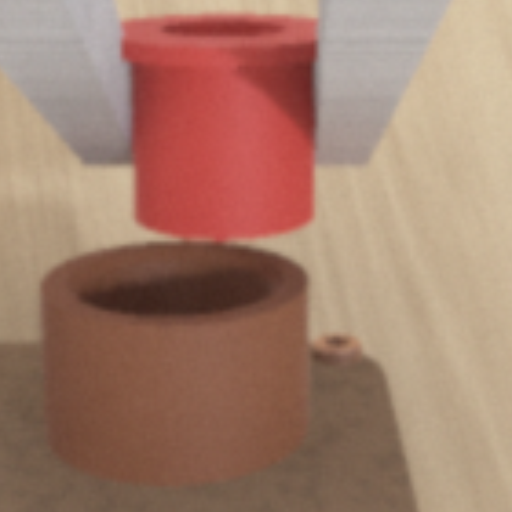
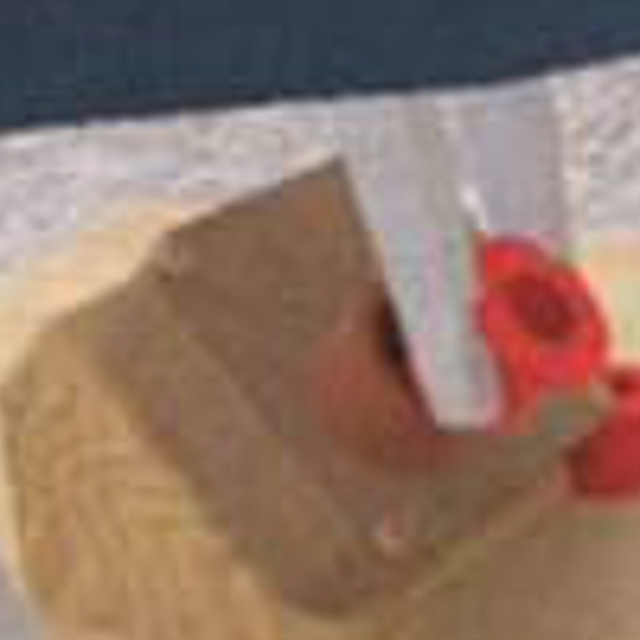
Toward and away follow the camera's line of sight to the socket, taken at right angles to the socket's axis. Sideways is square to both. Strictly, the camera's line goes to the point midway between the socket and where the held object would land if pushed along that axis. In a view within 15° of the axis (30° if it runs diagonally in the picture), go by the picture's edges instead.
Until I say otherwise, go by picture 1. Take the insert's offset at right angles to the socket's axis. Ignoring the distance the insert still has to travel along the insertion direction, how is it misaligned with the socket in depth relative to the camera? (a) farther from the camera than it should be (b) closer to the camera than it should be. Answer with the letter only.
a

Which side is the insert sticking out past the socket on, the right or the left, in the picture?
right
